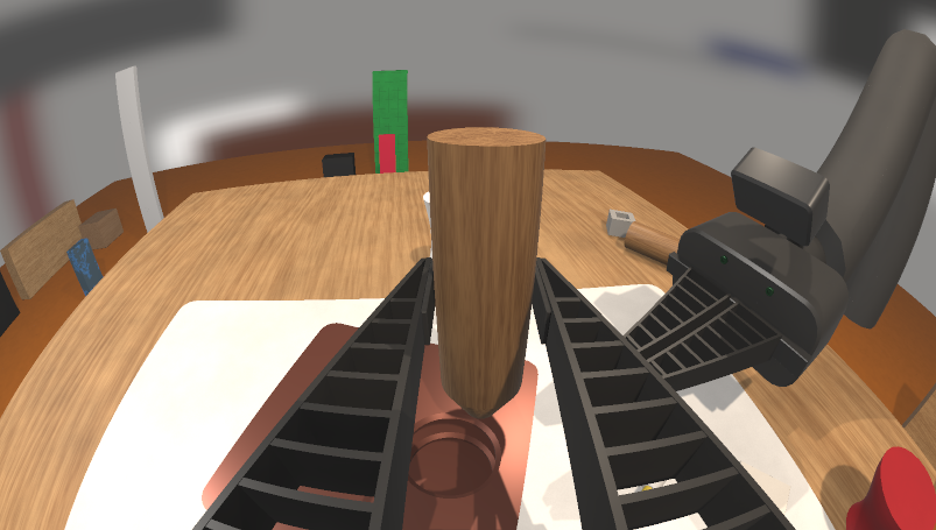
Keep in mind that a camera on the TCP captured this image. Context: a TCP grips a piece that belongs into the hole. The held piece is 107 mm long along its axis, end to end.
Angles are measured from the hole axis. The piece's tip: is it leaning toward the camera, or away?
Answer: toward

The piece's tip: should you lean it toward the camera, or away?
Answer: away

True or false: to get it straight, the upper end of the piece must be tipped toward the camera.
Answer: True

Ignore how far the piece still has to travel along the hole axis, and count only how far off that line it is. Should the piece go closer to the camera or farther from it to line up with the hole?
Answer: Closer

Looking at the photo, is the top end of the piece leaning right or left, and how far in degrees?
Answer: Left, 2°

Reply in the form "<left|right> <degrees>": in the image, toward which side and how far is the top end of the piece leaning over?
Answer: left 2

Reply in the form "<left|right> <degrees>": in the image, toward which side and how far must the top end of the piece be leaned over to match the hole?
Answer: right 2

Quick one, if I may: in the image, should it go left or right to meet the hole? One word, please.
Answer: left

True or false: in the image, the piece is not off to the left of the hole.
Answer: True

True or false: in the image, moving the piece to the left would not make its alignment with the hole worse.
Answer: True
